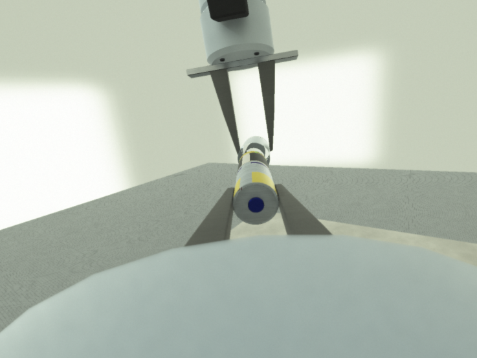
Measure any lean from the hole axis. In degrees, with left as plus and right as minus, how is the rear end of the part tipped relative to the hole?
-5°
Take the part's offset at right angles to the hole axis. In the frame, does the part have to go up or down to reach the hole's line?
It has to go down in the frame.
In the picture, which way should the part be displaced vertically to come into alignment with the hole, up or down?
Down
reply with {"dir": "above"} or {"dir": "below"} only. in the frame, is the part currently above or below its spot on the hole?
{"dir": "above"}
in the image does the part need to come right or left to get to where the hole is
left
